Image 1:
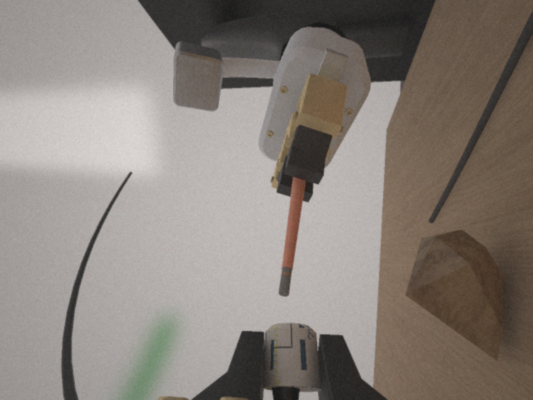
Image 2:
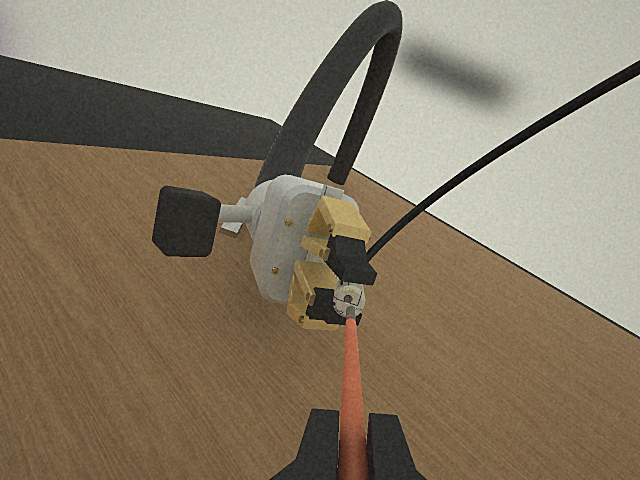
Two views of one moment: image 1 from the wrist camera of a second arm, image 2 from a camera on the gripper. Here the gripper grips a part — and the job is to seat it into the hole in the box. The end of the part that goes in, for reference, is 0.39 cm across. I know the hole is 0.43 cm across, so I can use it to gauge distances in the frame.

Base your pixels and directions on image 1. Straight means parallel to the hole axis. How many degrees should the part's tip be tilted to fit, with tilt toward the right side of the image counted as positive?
8°

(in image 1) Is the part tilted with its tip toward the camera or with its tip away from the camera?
It's tilted 3° with its tip toward the camera.

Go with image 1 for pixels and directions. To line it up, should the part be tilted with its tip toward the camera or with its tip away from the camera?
Tilt it 3° with its tip away from the camera.

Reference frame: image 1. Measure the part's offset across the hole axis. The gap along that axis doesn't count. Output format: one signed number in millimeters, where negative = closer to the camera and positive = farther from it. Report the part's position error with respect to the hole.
1.0

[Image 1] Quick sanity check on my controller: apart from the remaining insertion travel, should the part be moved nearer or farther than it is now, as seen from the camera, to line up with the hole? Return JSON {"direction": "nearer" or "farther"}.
{"direction": "nearer"}

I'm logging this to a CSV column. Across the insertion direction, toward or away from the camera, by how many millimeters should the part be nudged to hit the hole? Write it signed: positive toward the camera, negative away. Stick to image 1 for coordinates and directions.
1.0
